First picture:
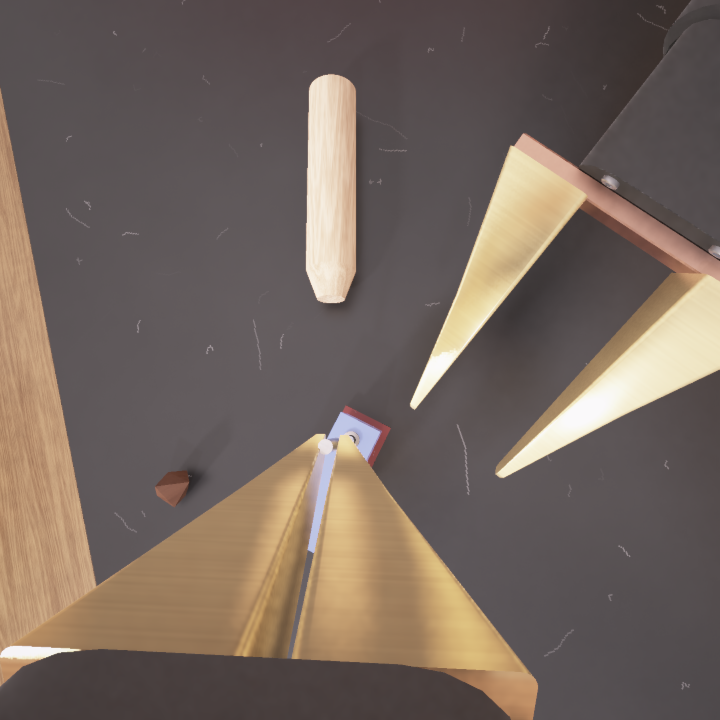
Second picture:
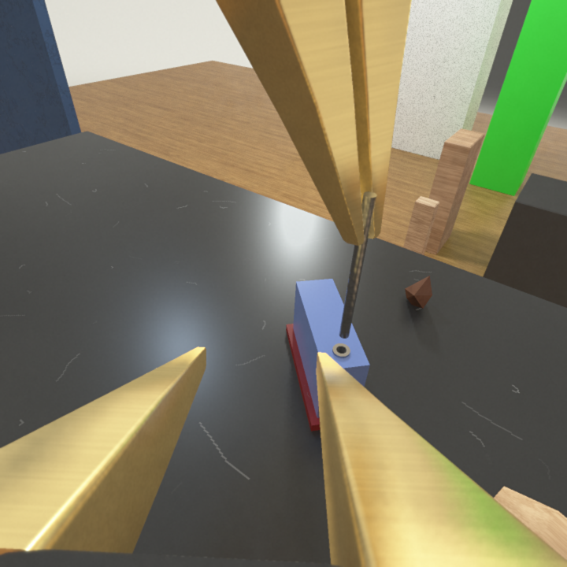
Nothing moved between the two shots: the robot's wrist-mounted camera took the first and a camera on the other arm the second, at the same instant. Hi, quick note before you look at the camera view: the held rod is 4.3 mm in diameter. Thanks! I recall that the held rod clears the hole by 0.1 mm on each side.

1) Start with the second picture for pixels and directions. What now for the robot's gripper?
It's lined up and straight, so push it straight in.
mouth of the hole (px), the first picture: (350, 440)
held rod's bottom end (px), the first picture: (348, 440)
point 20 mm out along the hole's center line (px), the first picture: (346, 441)
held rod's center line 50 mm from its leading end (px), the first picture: (332, 444)
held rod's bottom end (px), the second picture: (343, 334)
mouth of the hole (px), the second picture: (341, 349)
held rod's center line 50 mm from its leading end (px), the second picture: (362, 234)
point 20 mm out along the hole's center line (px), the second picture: (347, 316)
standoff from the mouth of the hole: 9.3 mm
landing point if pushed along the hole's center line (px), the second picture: (341, 349)
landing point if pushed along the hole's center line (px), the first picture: (351, 440)
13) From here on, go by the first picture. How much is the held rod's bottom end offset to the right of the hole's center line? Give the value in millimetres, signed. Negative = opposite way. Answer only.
0.1
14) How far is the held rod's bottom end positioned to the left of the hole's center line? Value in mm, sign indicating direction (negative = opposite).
-0.1
